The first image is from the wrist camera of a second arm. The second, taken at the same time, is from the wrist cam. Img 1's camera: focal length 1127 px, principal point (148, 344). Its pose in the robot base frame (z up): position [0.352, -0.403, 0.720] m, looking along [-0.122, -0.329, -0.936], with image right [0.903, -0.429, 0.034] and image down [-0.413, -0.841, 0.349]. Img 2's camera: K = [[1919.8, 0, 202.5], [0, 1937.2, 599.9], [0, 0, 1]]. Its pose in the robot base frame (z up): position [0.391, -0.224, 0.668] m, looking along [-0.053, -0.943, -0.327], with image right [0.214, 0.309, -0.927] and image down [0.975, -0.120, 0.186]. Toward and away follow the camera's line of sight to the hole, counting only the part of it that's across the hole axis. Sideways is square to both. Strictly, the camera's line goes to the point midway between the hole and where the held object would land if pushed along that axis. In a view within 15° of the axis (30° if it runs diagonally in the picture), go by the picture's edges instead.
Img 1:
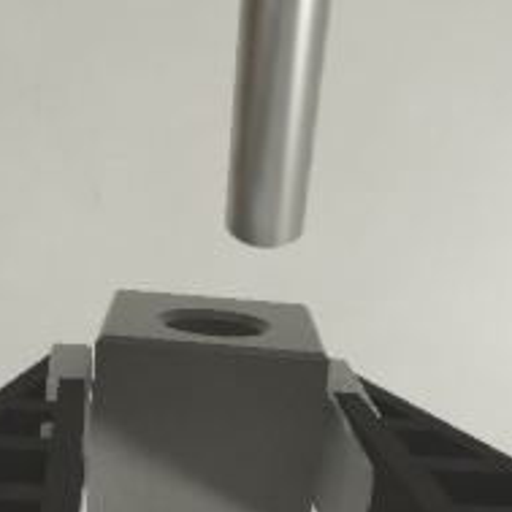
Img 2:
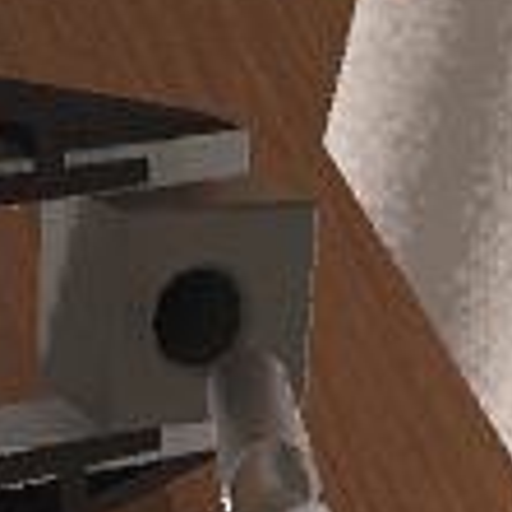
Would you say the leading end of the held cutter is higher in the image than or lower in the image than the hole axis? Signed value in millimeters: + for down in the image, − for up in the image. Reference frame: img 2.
4.5
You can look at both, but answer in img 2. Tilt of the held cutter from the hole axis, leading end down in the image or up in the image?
Up
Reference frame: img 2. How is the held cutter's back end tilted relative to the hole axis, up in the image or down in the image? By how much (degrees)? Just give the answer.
Down, 10.6°
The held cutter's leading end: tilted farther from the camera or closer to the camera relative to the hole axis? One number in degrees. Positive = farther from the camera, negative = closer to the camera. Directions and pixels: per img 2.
23.6
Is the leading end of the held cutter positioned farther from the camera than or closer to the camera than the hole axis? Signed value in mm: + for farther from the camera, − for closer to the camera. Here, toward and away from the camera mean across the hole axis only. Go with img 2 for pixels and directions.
2.7
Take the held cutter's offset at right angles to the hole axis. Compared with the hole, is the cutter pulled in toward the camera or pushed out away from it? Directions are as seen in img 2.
Pushed out
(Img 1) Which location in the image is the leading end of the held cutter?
(263, 230)
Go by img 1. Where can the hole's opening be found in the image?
(214, 322)
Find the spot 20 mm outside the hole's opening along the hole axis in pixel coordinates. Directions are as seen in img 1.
(228, 168)
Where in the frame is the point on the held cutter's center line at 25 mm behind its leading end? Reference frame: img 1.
(281, 48)
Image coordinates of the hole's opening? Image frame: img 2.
(202, 319)
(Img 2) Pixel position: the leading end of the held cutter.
(247, 386)
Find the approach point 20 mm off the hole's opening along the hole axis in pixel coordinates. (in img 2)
(279, 361)
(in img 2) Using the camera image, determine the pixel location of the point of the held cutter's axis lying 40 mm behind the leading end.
(270, 484)
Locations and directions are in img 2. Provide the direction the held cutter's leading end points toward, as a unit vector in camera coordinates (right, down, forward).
[-0.04, -0.36, 0.93]
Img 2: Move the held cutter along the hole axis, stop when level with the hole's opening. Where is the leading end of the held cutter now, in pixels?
(201, 360)
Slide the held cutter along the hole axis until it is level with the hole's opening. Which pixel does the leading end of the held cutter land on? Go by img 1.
(254, 325)
